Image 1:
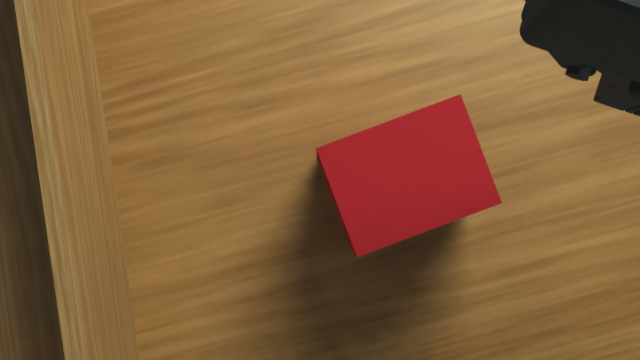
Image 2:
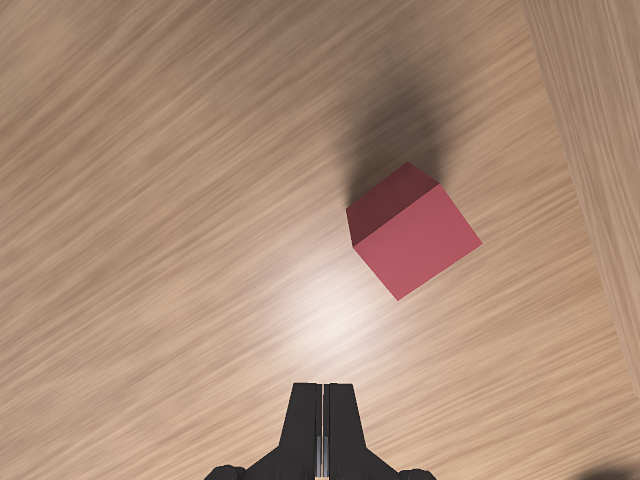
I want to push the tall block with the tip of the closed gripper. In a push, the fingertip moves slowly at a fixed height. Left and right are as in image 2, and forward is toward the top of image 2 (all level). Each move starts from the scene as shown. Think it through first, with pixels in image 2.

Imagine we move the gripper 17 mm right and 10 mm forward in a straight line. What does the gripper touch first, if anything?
Path of the gripper's tip: (322, 402) to (376, 377)
Height above the table: 117 mm to 117 mm
Nothing is in the way.
Answer: Nothing

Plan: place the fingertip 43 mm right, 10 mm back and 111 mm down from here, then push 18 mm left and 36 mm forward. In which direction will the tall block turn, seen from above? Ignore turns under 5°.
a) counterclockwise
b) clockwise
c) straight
Center of mass: (403, 223)
Path: (395, 281) to (368, 224)
Looking along the push, its line passes 17 mm left of the center of mass.
Pushing on the left turns it clockwise.
Answer: b
